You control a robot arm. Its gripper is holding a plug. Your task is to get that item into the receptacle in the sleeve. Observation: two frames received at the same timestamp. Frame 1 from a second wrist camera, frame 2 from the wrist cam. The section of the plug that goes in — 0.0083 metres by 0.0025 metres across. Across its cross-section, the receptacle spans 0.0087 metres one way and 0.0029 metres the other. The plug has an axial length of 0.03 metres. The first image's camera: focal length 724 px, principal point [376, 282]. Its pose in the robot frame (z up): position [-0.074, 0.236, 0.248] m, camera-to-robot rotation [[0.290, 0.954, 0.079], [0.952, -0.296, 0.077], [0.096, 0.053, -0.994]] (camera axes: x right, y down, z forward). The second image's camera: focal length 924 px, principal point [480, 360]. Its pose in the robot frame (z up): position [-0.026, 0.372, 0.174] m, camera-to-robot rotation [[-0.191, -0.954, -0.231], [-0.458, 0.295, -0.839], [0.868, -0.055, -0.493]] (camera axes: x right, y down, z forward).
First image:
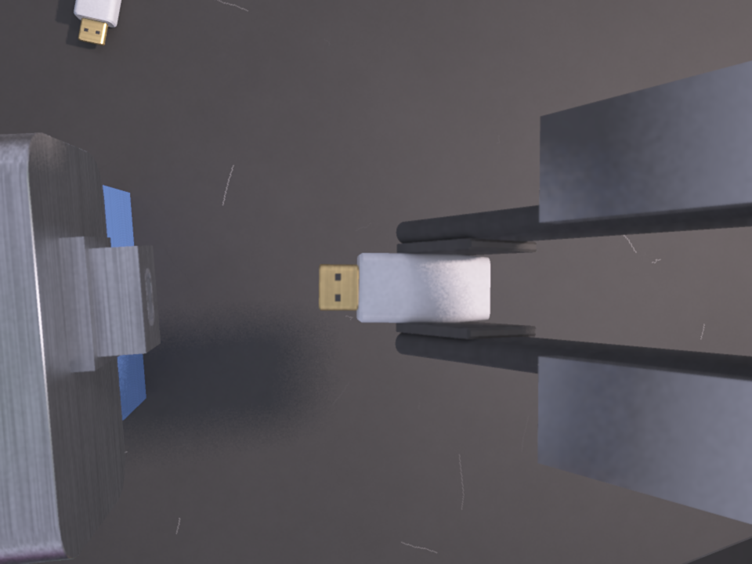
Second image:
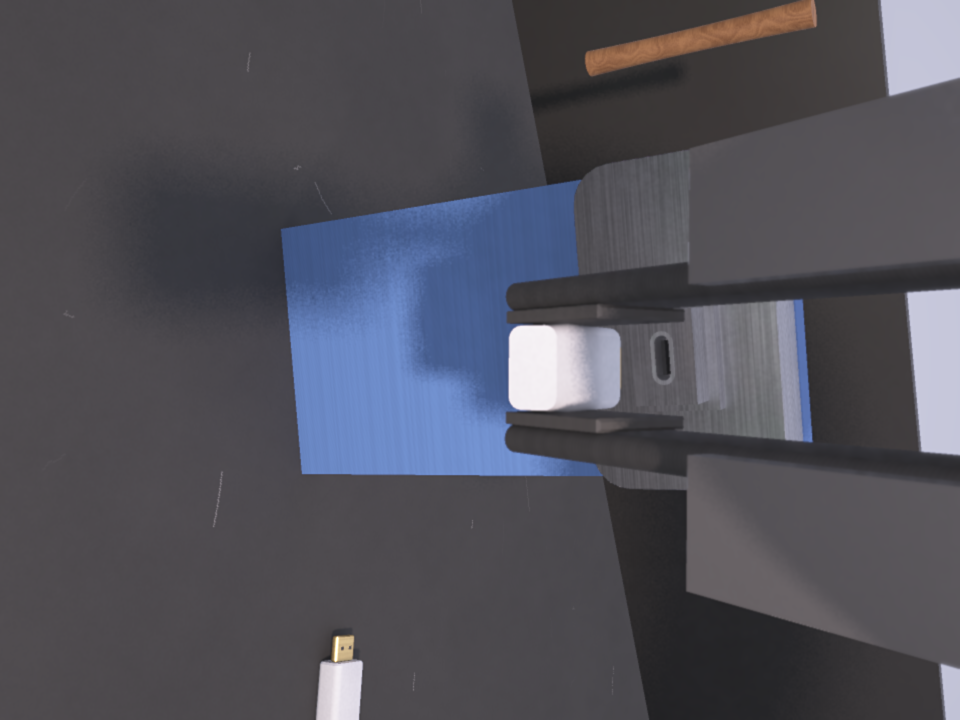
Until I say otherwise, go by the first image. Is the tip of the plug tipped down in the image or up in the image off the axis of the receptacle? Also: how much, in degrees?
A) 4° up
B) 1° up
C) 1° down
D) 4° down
A
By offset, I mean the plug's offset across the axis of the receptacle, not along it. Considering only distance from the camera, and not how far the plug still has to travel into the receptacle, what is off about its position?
It is too close to the camera
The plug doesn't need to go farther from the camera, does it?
Yes, it does.
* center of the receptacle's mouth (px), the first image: [149, 297]
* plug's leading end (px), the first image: [319, 287]
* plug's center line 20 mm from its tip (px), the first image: [429, 288]
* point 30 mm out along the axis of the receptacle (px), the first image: [319, 285]
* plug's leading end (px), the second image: [614, 368]
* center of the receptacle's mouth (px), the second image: [662, 358]
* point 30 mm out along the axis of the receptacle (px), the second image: [604, 369]
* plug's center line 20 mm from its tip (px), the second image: [563, 367]
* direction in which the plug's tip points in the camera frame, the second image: [0.49, 0.01, 0.87]
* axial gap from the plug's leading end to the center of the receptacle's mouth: 30 mm
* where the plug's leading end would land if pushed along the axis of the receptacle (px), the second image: [671, 356]
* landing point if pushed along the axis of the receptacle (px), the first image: [147, 298]
